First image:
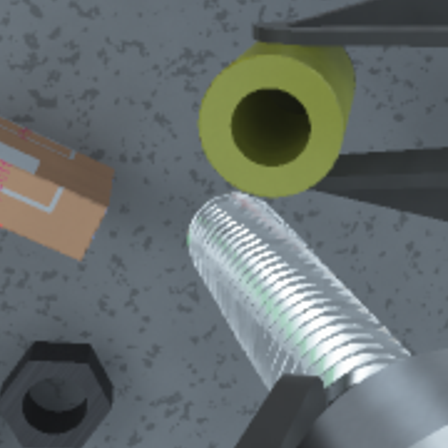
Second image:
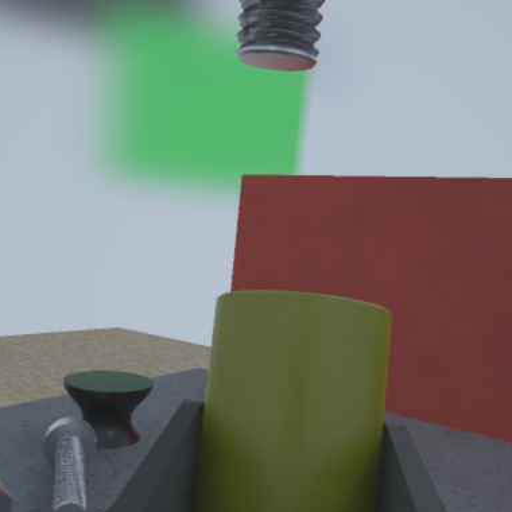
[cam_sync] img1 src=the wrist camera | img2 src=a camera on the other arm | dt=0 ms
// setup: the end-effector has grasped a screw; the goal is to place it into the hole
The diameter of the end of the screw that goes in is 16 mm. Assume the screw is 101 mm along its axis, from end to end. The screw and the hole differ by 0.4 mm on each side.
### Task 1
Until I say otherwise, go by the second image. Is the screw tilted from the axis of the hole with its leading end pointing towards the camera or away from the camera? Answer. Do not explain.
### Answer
Away
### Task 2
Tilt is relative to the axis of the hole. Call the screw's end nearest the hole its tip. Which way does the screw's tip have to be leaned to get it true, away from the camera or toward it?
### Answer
Toward
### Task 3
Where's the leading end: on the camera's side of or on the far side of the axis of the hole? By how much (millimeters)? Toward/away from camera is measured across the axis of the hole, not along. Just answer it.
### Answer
1 mm to the far side
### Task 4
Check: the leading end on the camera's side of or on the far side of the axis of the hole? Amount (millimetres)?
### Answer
1 mm to the far side
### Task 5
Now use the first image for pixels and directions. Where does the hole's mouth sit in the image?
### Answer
(270, 127)
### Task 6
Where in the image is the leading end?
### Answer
(232, 235)
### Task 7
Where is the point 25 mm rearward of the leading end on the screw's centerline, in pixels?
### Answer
(268, 283)
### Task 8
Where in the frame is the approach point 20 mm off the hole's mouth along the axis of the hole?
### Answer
(258, 148)
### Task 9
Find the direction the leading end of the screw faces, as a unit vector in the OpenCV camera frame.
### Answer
[-0.36, -0.27, 0.90]
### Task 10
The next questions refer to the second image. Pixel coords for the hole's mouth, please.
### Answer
(303, 306)
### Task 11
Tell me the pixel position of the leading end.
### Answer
(276, 62)
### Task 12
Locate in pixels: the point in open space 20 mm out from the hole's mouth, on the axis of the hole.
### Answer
(313, 198)
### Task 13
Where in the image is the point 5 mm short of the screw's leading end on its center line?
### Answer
(278, 33)
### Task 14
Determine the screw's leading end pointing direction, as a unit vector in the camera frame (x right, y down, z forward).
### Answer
[-0.10, 0.96, 0.25]
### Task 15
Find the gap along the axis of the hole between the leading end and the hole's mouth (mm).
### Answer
46
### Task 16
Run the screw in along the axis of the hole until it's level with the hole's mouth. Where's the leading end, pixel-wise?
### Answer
(249, 302)
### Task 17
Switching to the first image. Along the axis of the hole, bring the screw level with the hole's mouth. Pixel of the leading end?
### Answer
(266, 171)
